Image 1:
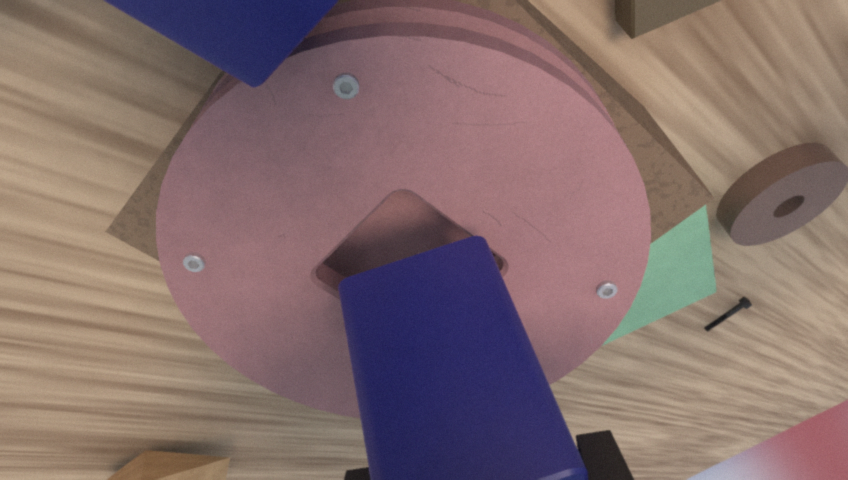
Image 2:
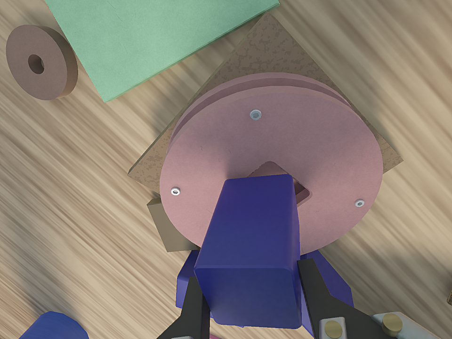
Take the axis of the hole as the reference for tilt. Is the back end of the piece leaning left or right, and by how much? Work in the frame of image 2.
Left, 11°
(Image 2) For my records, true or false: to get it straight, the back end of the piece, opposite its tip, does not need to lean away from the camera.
False
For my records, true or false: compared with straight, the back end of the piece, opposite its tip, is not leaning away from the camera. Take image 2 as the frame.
True
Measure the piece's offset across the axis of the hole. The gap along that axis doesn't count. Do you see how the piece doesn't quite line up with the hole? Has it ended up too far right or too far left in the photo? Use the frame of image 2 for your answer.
It's ended up too far left.
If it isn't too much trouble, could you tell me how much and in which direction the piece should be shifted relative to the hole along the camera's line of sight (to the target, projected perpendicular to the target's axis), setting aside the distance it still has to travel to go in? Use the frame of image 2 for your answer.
3.2 mm away from the camera
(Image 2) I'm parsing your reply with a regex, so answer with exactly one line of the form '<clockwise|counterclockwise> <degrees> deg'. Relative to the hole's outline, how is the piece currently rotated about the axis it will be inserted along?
clockwise 34 deg
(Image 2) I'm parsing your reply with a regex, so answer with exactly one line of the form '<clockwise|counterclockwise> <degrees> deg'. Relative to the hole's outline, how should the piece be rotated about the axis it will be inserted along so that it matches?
counterclockwise 34 deg
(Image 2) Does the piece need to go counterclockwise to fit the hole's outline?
Yes
